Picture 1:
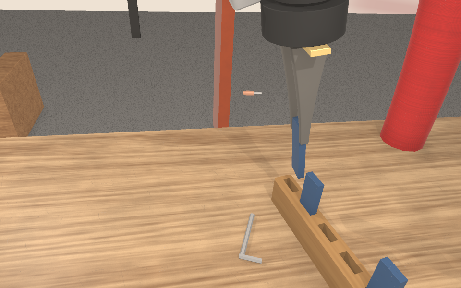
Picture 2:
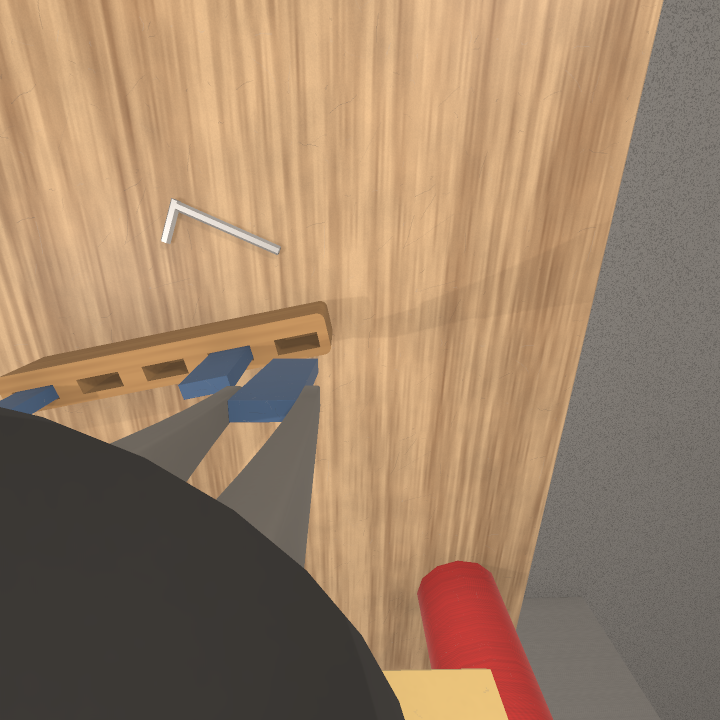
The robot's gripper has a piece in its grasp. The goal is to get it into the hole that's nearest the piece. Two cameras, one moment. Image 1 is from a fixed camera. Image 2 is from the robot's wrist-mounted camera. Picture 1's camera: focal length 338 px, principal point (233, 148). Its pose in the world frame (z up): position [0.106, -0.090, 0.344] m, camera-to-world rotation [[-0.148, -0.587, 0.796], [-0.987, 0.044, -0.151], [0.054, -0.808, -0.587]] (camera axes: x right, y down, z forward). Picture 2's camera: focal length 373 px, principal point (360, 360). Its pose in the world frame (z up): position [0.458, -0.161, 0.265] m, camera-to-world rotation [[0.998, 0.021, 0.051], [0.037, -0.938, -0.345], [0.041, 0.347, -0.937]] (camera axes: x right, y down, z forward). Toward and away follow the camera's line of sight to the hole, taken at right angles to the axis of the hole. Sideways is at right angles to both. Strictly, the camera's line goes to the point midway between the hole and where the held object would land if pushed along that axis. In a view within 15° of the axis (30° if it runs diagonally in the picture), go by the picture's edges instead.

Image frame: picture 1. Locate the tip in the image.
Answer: (297, 171)
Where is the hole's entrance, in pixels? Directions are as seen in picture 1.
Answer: (291, 184)
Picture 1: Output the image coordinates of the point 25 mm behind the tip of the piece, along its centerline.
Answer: (298, 157)
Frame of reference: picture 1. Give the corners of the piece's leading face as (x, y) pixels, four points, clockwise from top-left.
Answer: (291, 166), (297, 164), (304, 177), (297, 178)
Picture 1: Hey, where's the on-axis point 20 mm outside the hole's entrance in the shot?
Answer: (293, 173)
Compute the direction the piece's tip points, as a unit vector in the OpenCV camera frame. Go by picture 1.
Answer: [0.09, 0.77, 0.63]
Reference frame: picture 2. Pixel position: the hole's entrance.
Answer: (297, 343)
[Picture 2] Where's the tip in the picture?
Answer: (296, 365)
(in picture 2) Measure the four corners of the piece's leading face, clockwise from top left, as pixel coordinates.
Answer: (273, 358), (318, 358), (318, 372), (274, 373)
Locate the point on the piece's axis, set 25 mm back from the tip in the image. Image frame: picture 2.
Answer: (288, 376)
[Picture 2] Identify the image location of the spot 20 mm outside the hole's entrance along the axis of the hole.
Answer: (293, 354)
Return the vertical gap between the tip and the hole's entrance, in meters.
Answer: 0.0217
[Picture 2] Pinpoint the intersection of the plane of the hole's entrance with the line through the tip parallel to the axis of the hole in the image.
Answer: (300, 353)
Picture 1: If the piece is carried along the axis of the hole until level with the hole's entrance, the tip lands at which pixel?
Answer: (295, 183)
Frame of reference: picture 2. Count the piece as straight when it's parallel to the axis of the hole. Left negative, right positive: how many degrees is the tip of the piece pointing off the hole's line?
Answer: 5°
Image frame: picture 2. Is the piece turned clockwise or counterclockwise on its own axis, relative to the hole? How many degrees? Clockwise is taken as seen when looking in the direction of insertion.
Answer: 11 degrees clockwise
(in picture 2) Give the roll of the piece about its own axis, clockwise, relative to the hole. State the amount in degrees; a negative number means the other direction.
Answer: +11
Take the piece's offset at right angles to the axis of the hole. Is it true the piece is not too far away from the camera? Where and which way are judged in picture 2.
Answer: No
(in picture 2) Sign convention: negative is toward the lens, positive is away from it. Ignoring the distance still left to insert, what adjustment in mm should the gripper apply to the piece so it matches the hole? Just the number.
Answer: -5.5
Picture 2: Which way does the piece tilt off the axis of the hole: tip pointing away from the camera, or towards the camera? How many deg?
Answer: 8 degrees away
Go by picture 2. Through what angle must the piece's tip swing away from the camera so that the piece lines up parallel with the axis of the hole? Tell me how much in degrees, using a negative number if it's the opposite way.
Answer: -8
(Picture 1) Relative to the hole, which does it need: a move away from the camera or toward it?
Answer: toward
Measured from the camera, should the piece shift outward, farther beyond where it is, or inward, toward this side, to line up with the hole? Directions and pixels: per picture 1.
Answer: Inward
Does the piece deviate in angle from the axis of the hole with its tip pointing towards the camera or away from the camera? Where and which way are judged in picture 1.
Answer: away
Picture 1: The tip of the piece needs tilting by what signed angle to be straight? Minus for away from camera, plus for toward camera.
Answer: +5°
